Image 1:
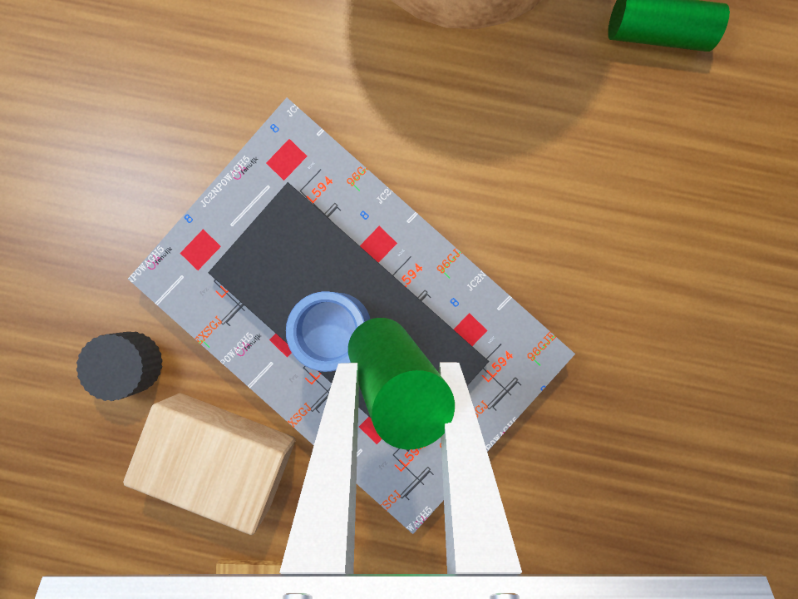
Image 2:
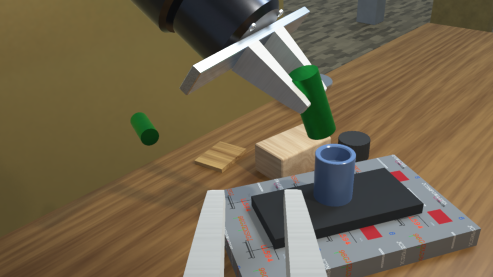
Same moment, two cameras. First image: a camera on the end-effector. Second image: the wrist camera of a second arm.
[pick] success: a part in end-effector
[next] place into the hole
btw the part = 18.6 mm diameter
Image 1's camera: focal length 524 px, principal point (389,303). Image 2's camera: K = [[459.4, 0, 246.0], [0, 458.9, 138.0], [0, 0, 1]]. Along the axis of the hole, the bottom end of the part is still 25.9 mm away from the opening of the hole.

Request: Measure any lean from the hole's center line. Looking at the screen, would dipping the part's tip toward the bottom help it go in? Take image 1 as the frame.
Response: Yes
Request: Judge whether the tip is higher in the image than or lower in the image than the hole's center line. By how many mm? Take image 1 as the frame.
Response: 3.2 mm lower
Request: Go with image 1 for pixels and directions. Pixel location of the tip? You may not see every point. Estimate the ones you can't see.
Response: (379,348)
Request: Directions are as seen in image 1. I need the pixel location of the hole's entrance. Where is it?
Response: (325,331)
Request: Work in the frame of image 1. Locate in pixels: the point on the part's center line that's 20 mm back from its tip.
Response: (392,372)
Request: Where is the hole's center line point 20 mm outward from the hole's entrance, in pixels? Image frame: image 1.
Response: (316,335)
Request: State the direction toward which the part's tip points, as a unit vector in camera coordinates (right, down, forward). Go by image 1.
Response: [-0.20, -0.24, 0.95]
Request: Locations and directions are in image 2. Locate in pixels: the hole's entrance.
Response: (335,153)
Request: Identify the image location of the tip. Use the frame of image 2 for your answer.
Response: (321,131)
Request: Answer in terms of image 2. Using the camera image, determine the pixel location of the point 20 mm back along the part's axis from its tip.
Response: (313,104)
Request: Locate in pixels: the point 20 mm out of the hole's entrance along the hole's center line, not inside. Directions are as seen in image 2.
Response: (337,127)
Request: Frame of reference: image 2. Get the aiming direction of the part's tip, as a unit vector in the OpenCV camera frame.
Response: [0.34, 0.79, 0.51]
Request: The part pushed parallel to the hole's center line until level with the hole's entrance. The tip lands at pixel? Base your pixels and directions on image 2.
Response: (319,165)
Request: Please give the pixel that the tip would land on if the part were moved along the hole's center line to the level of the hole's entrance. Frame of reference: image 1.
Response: (382,341)
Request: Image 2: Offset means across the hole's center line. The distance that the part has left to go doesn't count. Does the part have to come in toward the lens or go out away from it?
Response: out
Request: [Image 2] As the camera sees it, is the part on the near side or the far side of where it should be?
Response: the near side
